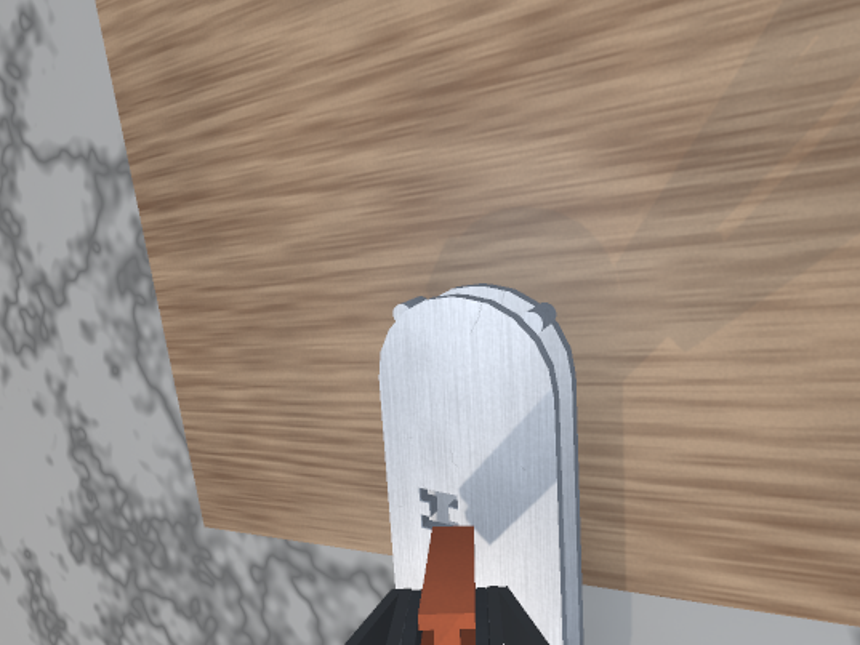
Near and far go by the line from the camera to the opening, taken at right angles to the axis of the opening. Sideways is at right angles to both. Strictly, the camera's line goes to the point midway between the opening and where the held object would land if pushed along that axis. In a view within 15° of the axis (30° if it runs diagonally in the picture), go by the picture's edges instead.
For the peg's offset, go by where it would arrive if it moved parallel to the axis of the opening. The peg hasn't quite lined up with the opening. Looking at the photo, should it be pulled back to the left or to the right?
It should be pulled back to the left.
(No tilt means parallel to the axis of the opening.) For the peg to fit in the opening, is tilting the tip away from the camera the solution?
No
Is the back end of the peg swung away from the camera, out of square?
No
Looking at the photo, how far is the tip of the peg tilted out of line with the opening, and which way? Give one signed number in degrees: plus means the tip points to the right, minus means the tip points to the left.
-13.3°
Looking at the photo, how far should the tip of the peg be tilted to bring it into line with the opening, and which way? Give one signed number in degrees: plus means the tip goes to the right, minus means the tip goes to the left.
13.3°
